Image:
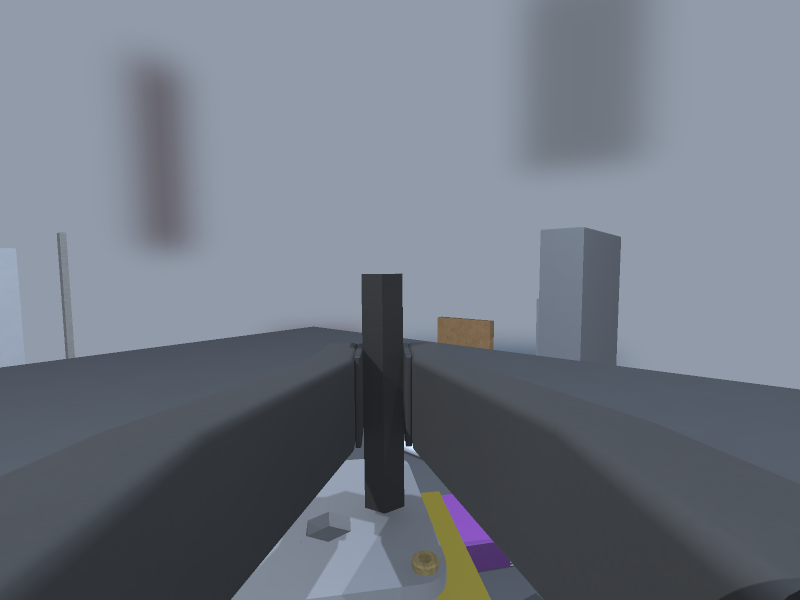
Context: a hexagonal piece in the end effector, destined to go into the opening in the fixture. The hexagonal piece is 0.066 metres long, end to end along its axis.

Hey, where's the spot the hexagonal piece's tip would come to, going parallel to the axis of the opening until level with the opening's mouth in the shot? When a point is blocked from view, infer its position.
(384,512)

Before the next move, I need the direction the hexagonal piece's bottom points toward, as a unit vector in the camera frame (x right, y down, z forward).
[0.01, 1.00, 0.08]

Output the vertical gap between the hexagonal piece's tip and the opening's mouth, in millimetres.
3

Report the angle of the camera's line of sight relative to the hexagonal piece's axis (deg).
60

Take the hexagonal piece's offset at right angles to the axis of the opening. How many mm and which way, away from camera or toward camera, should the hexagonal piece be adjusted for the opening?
5 mm toward the camera.

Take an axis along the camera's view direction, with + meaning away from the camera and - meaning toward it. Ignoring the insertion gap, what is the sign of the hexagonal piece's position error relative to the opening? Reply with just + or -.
+

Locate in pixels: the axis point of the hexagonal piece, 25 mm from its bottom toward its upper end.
(383,417)

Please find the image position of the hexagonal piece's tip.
(384,500)

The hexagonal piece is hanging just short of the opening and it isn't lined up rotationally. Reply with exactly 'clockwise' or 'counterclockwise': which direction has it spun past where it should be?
clockwise

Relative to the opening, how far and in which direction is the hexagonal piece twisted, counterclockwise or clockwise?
It's twisted 7° clockwise.

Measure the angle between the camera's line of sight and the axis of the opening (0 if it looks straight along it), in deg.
58

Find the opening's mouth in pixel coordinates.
(328,525)
